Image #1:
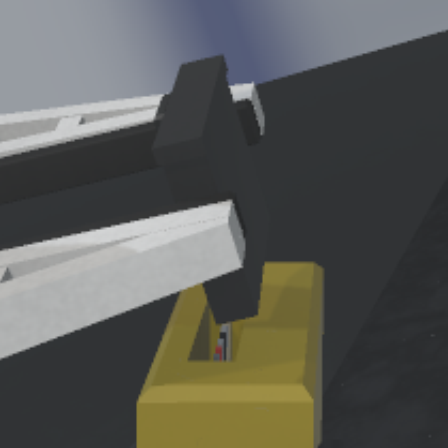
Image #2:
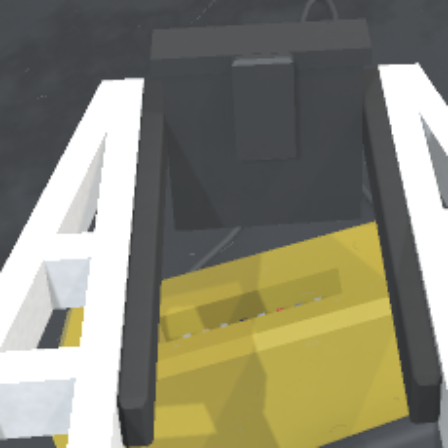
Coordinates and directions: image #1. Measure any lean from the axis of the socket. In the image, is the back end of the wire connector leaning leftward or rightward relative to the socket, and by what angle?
Leftward, 16°
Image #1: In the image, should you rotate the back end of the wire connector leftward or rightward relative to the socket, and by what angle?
Rightward, 16°
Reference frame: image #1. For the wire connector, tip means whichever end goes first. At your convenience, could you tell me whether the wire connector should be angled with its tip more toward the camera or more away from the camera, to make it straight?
Toward
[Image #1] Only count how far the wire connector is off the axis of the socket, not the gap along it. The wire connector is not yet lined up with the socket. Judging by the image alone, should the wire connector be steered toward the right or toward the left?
Toward the left
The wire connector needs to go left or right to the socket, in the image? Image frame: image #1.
Left
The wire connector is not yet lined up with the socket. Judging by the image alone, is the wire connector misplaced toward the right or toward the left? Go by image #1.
Toward the right
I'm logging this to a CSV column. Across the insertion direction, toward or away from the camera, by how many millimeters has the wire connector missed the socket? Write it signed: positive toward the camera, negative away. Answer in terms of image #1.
4.7
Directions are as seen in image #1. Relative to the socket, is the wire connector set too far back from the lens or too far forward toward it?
Too far forward toward the lens, 4.7 mm.
